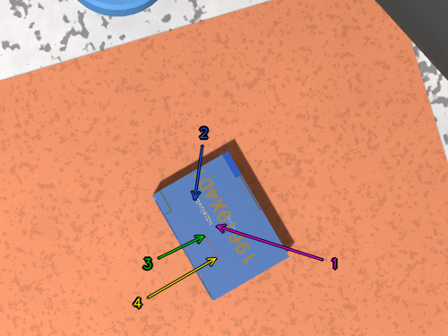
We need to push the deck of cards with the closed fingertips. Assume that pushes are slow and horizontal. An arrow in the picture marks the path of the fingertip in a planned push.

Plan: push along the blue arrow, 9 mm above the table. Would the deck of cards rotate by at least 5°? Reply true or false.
true
